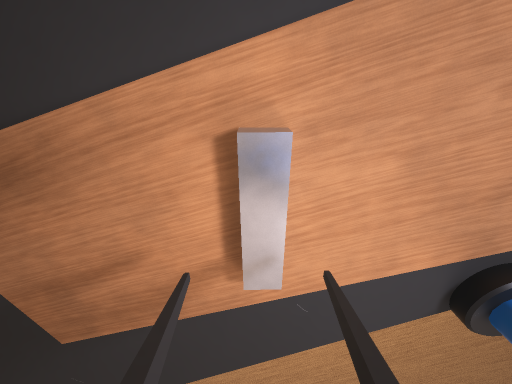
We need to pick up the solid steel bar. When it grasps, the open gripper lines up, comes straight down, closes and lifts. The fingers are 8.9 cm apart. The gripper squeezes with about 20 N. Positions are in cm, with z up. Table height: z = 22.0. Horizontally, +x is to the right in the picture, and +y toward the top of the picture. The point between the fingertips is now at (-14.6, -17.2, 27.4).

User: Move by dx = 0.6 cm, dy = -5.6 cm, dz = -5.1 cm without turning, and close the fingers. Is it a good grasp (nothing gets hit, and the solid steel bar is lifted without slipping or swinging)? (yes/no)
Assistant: no

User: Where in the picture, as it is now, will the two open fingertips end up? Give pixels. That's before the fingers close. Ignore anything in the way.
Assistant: (217, 275) and (306, 273)

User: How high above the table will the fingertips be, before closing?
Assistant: 0.3 cm

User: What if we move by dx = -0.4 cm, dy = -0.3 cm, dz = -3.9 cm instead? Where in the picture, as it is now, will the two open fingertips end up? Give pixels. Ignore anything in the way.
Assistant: (198, 241) and (303, 239)

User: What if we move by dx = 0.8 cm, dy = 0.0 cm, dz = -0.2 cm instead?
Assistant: (202, 273) and (334, 270)

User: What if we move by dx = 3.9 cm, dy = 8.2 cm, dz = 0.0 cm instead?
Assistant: (246, 154) and (427, 151)

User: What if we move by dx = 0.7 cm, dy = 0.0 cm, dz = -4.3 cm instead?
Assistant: (212, 235) and (316, 233)
